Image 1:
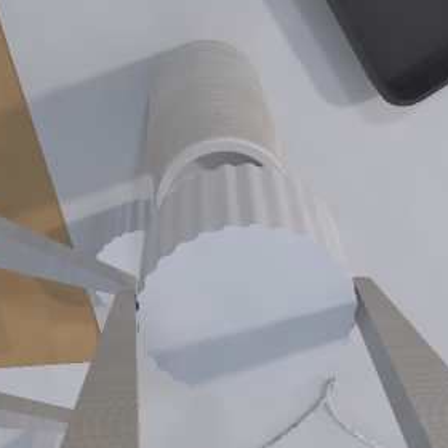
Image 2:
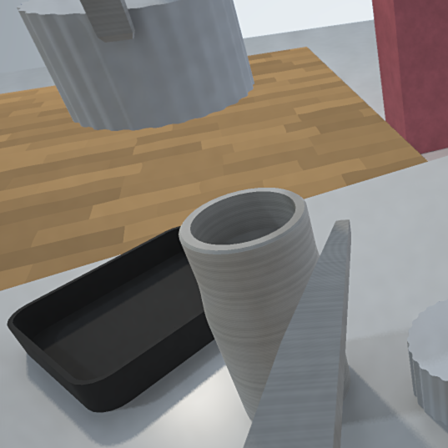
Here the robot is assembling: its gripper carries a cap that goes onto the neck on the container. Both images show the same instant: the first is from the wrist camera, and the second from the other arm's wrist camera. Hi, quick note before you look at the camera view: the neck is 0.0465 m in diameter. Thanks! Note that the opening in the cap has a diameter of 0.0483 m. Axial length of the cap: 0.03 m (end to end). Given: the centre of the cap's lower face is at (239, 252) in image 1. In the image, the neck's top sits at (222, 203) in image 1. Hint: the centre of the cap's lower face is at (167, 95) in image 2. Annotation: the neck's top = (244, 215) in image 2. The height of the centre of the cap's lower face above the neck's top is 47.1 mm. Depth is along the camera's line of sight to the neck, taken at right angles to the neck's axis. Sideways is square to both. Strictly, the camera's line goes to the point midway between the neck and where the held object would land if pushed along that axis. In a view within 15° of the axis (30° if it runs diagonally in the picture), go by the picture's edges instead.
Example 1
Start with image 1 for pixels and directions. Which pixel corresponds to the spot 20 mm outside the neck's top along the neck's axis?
(227, 234)
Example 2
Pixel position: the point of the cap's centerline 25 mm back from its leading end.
(244, 308)
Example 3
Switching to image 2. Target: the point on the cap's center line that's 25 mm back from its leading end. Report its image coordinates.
(135, 9)
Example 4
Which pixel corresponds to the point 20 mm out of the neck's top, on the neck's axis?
(228, 167)
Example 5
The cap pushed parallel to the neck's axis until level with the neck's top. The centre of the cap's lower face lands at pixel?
(213, 222)
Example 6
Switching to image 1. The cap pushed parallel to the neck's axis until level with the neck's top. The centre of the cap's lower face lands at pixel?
(225, 174)
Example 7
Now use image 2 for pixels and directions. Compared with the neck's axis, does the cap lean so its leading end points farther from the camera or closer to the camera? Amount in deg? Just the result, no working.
Farther, 3°
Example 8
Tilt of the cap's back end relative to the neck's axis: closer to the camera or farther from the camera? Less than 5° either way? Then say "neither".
neither
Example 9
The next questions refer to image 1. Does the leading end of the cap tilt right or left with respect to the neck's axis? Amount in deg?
Right, 3°
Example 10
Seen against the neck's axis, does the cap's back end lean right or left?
Left
